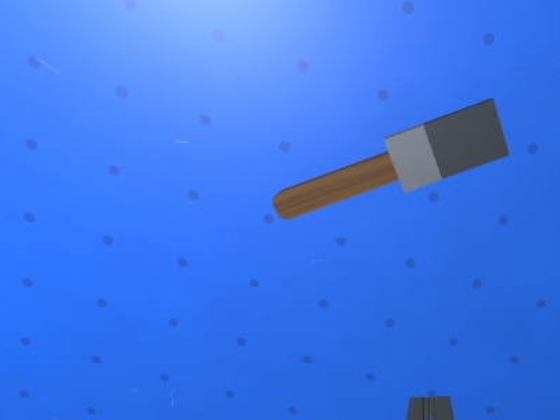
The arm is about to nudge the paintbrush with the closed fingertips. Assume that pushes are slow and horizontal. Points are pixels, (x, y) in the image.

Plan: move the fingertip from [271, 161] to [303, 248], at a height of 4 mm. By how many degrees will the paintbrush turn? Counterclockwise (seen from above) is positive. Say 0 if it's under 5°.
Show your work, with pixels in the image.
In the image, it goes mostly down.
The center of mass is at [399, 163].
The push's line passes left of the center of mass.
Pushing down, left of the center of mass, turns it counterclockwise.
Answer: 26
